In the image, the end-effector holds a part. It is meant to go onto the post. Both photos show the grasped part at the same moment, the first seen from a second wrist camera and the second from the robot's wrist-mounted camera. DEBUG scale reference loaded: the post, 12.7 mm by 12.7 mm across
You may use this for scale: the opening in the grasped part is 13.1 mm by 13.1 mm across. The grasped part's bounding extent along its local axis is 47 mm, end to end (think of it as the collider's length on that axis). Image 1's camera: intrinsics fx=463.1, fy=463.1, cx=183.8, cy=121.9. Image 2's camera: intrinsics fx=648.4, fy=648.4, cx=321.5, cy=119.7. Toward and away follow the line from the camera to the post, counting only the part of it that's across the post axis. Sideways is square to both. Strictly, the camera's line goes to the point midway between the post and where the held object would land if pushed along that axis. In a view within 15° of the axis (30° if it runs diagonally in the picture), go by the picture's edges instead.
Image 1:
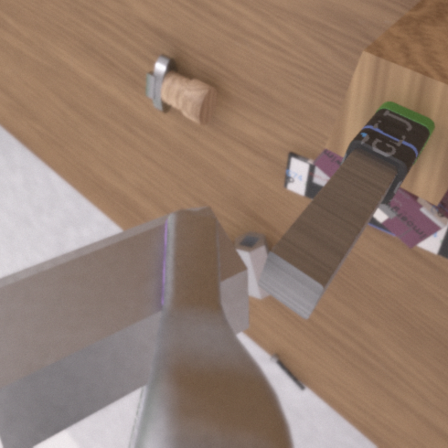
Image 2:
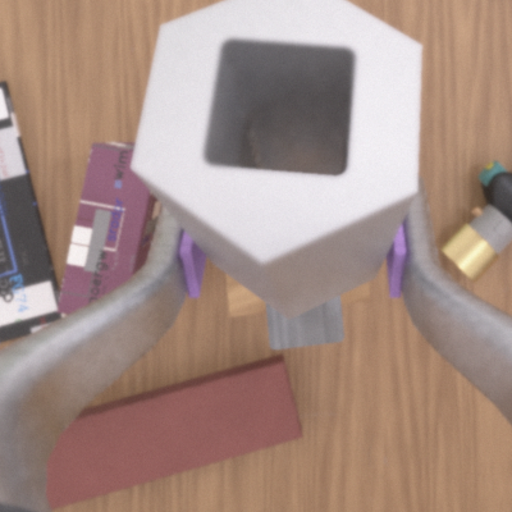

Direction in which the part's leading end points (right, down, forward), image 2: [0.00, 0.39, 0.92]
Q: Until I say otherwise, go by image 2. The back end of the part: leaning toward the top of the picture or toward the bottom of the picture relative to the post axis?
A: Up
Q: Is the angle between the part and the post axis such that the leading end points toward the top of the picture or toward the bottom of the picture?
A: Down
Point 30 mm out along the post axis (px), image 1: (205, 401)
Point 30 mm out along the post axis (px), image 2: (313, 371)
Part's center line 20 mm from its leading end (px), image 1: (129, 302)
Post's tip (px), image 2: (304, 308)
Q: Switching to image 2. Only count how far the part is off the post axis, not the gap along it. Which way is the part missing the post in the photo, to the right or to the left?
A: It's missing it to the left.
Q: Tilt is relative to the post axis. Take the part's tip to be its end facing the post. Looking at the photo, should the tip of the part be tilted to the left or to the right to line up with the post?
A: To the left.
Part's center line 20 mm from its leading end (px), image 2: (293, 188)
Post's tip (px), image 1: (288, 285)
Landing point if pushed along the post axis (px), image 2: (297, 219)
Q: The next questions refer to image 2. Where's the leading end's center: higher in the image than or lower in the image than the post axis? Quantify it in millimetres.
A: Higher, 15.0 mm
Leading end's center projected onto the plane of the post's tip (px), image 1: (230, 244)
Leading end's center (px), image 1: (213, 263)
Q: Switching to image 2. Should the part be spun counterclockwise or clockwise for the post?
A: Counterclockwise
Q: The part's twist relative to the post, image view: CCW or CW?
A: CW
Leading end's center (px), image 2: (298, 224)
